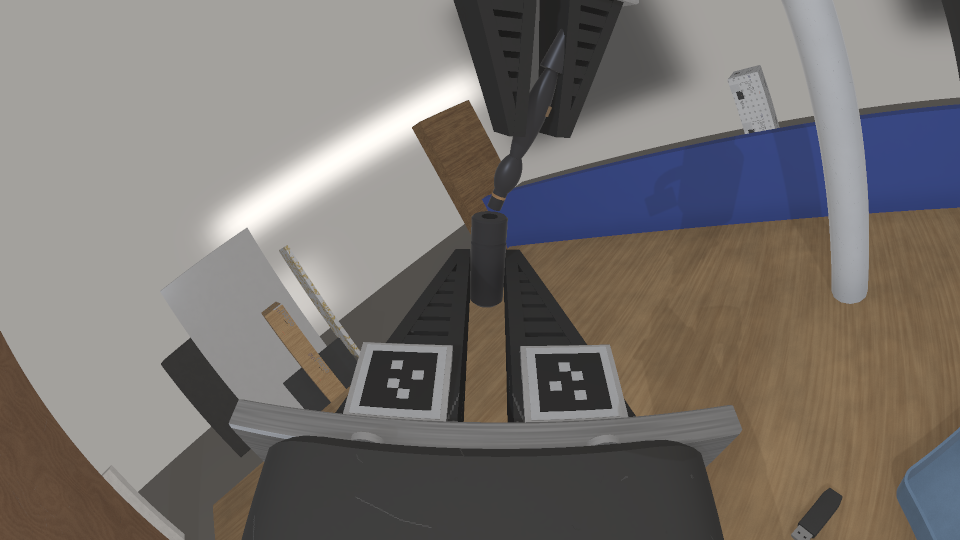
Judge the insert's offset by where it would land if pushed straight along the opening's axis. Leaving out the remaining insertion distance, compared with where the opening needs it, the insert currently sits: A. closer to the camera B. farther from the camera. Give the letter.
B

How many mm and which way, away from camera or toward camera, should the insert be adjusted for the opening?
4.8 mm toward the camera.

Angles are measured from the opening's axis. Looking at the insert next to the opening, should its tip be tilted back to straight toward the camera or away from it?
Its tip should be tilted back toward the camera.

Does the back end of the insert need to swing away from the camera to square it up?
Yes

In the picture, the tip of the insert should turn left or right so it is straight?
right

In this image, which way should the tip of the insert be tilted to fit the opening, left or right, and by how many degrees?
Right, 19 degrees

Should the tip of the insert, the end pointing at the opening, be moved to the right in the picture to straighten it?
Yes

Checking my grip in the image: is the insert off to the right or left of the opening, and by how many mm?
Right, 0.9 mm

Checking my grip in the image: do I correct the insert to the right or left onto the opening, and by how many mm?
Left, 0.9 mm
